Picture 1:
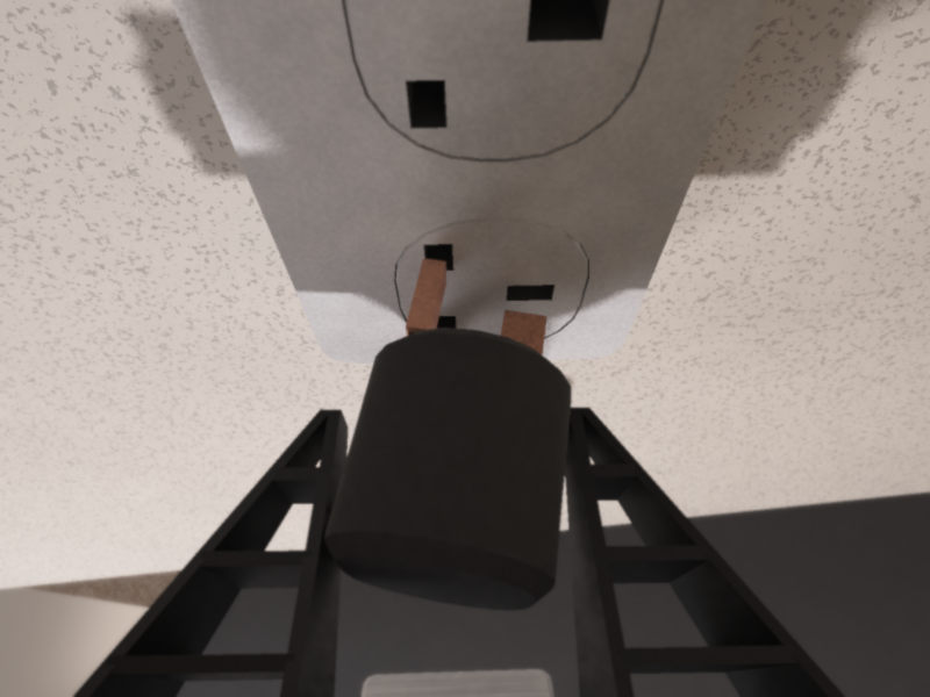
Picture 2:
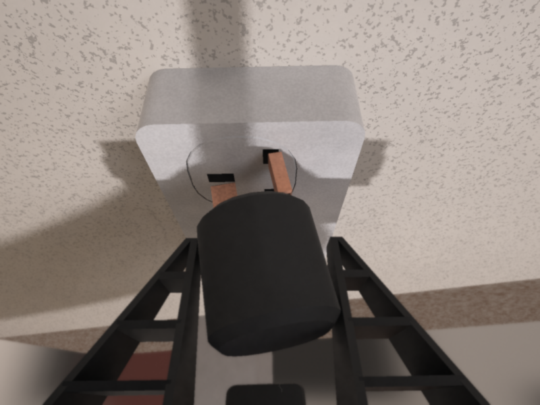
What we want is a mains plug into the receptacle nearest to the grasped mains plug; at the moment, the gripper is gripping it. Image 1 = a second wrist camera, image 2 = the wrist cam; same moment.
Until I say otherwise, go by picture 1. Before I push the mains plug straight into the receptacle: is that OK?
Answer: Not yet. Swing the mains plug's rear end 10° to the right, pivoting on its tip. Move the mains plug 1 mm to the right and 1 mm toward the viewer. Then slide it straight in.

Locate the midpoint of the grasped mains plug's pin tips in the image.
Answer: (486, 311)

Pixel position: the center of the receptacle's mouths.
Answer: (491, 293)

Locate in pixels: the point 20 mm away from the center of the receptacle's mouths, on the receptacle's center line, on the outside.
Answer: (495, 386)

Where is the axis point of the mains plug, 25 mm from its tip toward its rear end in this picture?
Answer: (464, 431)

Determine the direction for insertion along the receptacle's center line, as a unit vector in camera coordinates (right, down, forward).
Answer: [-0.01, -0.86, 0.51]

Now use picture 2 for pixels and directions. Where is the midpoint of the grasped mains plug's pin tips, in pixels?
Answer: (245, 183)

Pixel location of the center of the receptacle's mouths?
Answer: (243, 177)

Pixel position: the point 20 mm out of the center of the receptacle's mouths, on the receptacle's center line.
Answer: (241, 230)

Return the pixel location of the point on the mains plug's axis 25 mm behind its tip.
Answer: (259, 251)

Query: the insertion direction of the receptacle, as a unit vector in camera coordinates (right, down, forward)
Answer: [-0.01, -0.86, 0.51]

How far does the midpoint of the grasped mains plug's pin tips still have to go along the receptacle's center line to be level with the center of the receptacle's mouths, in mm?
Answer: 3 mm

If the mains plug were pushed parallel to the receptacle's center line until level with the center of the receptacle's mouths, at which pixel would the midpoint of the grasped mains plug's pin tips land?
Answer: (246, 175)

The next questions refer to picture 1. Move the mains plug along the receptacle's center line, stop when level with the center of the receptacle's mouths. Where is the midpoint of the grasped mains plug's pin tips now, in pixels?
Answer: (485, 297)
